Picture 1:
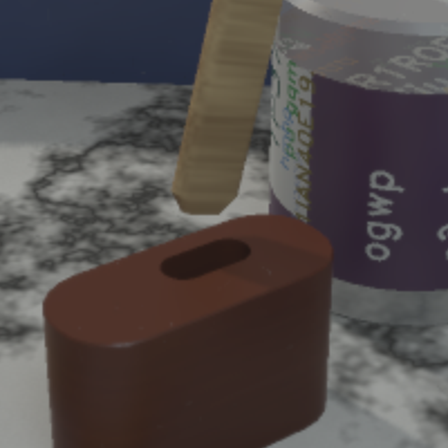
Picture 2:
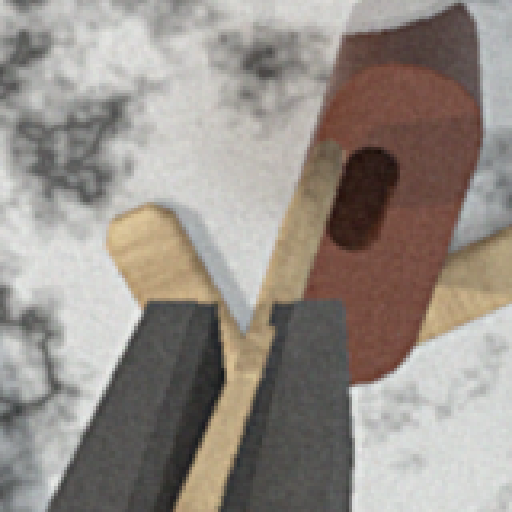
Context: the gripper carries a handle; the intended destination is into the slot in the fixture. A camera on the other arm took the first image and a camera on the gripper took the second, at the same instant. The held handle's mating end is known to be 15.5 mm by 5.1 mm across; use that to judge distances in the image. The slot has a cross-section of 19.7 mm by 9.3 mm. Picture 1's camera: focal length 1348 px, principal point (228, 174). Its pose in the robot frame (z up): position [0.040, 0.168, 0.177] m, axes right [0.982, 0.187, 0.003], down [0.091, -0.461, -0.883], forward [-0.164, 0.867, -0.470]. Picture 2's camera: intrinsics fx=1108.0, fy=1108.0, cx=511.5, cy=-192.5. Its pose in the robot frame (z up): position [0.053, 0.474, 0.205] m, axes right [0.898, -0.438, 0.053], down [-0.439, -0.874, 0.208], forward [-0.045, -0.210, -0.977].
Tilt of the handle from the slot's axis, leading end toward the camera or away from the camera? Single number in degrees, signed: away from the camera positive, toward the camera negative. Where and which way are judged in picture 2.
18.0
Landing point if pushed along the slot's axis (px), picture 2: (323, 165)
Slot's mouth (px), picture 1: (205, 258)
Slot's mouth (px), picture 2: (362, 199)
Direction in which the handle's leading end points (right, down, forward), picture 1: [-0.22, 0.94, 0.25]
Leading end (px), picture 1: (200, 212)
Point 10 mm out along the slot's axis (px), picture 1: (205, 214)
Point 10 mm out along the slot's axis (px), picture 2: (358, 234)
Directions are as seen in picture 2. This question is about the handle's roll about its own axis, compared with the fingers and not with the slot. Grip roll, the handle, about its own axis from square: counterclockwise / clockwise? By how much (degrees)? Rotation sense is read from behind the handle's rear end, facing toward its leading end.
Clockwise, 17.0°
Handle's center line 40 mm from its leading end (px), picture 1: (244, 17)
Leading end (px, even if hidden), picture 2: (319, 183)
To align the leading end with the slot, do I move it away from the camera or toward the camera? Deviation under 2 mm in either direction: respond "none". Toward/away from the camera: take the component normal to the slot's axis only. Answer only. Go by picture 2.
Away
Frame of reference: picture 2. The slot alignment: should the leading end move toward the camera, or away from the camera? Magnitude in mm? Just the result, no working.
Away, 5.1 mm
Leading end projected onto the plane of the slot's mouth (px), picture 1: (200, 235)
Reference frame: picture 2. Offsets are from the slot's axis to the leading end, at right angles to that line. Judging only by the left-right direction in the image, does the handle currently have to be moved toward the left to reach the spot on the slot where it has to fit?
No
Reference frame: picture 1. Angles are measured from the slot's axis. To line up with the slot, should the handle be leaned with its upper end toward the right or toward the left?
Its upper end should be leaned toward the left.
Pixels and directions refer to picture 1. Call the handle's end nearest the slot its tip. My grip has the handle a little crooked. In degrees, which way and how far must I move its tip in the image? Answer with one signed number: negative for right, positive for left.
-12.6°
